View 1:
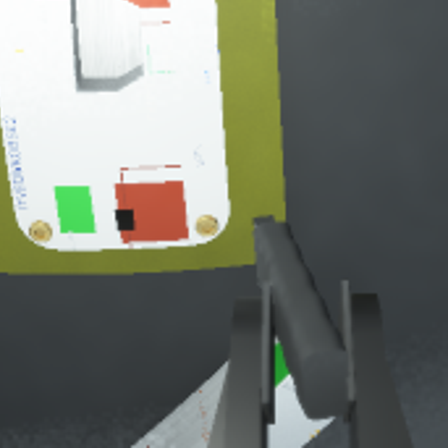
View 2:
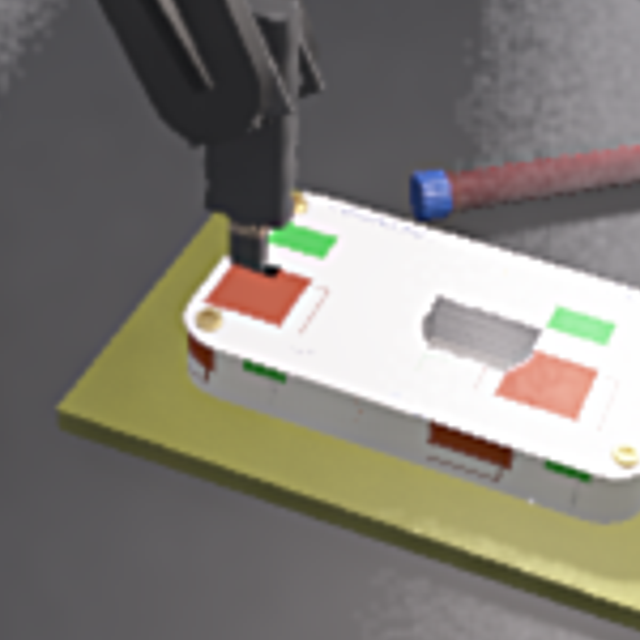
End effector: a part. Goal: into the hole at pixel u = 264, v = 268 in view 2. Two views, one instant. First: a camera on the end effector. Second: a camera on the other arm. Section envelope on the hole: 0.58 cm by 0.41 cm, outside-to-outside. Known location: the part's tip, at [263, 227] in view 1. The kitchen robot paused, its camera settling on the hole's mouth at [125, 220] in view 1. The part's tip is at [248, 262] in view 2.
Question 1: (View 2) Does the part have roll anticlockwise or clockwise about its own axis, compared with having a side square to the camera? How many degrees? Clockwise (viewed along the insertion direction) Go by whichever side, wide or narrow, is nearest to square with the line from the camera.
Unclear from this view: somewhere between 34 degrees clockwise and 19 degrees anticlockwise. I'd look again from closer, or from another side.

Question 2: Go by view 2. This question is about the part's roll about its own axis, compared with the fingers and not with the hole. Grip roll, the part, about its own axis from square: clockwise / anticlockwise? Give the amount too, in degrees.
Hard to tell from this view: somewhere between 7 degrees clockwise and 21 degrees anticlockwise. I'd look again from closer, or from another side.

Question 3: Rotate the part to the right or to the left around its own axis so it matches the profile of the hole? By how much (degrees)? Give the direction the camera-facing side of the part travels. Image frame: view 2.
Unclear from this view: somewhere between 10 degrees left and 18 degrees right. I'd look again from closer, or from another side.

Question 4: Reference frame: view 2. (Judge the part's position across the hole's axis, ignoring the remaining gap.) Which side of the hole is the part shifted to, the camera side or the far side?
The camera side, 30 mm.

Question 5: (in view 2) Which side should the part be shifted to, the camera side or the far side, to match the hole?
The far side, 30 mm.

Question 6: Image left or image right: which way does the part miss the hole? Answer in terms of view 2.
Image left

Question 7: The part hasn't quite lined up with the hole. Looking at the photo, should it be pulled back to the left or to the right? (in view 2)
It should be pulled back to the right.
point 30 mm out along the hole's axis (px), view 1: [121, 289]
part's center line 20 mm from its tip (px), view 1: [283, 280]
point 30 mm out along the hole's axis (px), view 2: [267, 138]
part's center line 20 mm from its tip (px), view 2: [250, 163]
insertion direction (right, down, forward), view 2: [-0.08, 0.72, 0.69]
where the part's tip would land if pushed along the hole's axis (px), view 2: [247, 375]
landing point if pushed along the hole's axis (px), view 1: [245, 175]
